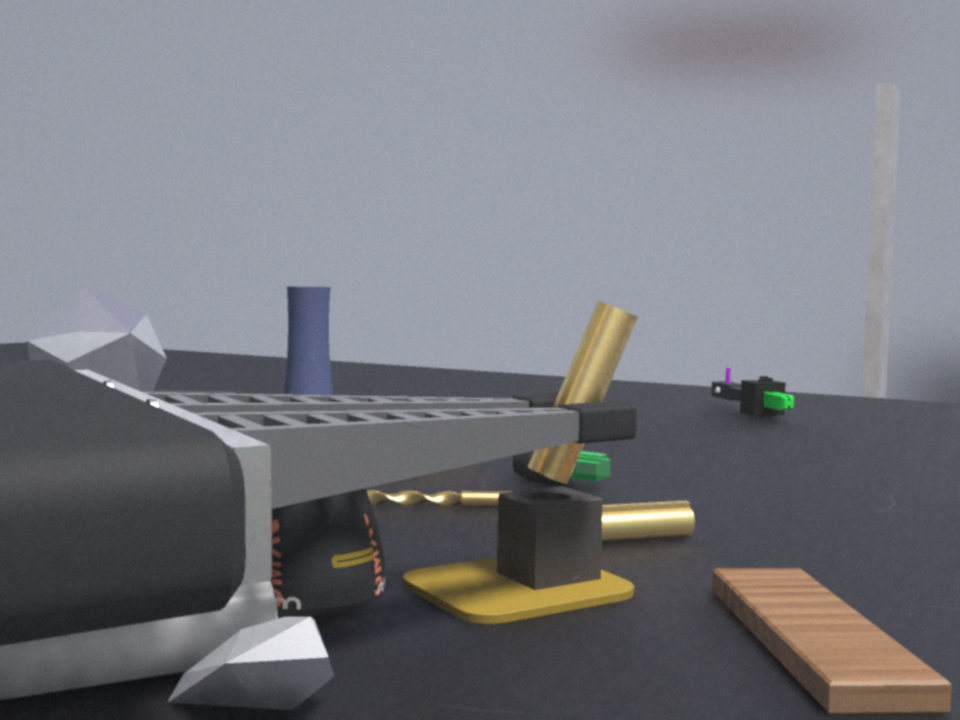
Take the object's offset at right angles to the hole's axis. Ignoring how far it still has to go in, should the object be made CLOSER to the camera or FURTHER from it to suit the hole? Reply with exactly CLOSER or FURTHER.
FURTHER
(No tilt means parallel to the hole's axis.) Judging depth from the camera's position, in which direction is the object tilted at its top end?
Away from the camera's position
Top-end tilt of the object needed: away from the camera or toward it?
The top end needs tilting 2° toward the camera.
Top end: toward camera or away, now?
away
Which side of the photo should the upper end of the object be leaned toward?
The left.
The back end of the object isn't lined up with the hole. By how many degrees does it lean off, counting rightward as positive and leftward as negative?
+21°
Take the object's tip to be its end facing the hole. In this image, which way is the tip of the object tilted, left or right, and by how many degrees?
Left, 21 degrees
